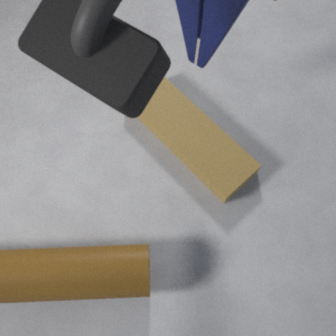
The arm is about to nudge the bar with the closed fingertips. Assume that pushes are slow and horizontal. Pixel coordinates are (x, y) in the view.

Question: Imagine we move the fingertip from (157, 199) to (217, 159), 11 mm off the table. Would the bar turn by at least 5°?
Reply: Yes
